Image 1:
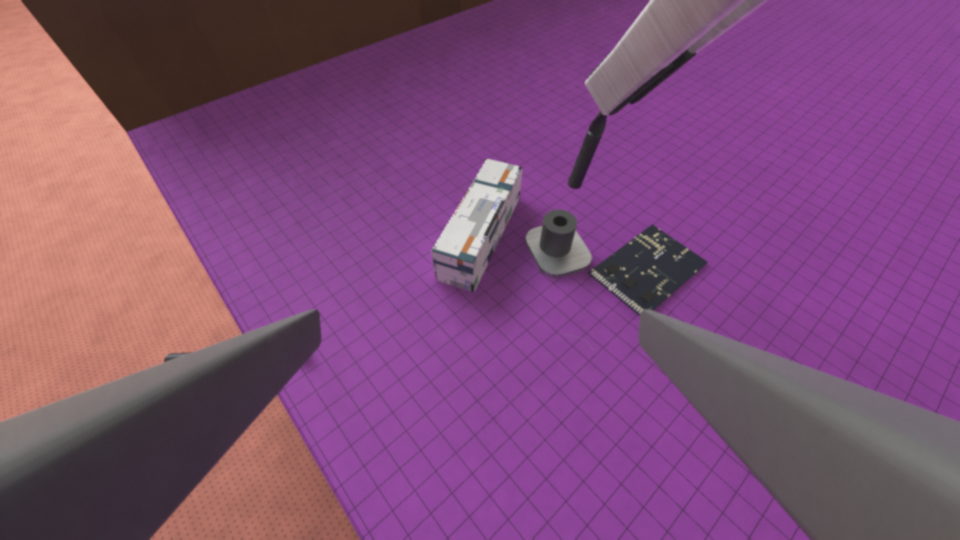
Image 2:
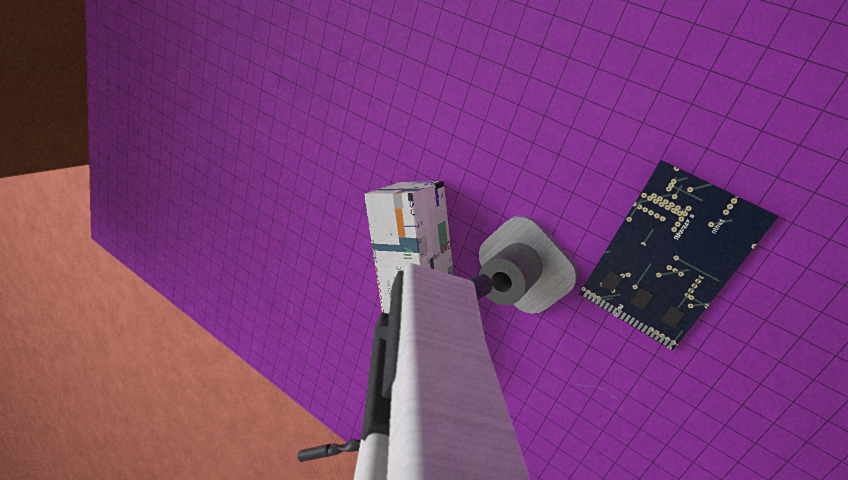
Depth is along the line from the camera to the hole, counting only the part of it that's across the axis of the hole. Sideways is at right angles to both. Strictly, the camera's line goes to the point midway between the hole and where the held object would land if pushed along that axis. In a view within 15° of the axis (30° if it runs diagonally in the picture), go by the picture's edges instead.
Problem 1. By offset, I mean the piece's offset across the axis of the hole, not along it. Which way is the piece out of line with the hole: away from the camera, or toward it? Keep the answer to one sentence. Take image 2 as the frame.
It is out of line toward the camera.
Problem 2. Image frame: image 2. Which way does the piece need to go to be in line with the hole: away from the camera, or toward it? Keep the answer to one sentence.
It needs to go away from the camera.
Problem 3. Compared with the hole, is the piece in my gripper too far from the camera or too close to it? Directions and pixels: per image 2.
It's too close to the camera.
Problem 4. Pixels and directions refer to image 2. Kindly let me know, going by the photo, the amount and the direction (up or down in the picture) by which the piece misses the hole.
Up, 4 mm
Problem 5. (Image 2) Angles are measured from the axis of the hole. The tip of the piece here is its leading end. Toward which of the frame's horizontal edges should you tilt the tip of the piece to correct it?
Toward the top edge
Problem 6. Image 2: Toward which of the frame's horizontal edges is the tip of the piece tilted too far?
Toward the bottom edge
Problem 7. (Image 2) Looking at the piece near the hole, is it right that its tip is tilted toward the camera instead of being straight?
No
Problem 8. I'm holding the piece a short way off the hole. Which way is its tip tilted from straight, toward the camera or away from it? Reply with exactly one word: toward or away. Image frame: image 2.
away
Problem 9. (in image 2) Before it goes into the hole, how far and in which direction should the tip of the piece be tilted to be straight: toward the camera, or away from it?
13° toward the camera
